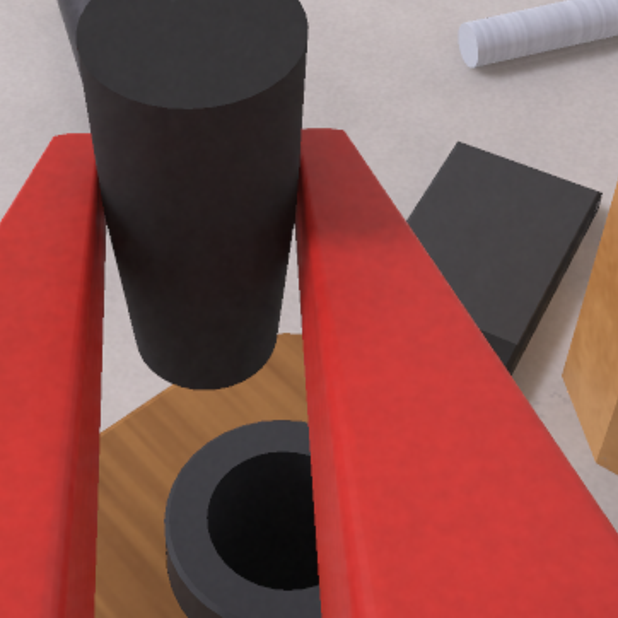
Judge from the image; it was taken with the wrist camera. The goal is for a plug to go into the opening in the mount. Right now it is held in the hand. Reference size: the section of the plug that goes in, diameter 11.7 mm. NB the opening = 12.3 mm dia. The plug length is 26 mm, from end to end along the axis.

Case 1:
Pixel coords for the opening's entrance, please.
[285, 518]

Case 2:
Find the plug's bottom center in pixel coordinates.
[206, 331]

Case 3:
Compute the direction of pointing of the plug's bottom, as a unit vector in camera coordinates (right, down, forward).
[0.05, 0.68, 0.73]

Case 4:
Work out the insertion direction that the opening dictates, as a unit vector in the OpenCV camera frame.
[0.03, 0.69, 0.72]

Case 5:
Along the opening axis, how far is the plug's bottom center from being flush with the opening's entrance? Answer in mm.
22.3 mm

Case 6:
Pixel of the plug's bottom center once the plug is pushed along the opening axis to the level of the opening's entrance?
[210, 507]

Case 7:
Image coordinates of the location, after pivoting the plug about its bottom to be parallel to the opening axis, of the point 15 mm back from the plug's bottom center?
[202, 174]

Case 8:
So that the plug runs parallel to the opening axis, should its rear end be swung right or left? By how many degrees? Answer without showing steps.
Right, 0.7°

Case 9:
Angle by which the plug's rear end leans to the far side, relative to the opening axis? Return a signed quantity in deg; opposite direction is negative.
-0.7

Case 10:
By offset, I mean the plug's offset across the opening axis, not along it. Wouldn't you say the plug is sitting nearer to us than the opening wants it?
No

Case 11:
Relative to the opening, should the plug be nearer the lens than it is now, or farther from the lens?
Nearer

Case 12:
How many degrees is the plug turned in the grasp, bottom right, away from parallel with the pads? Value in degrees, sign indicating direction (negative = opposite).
1.1
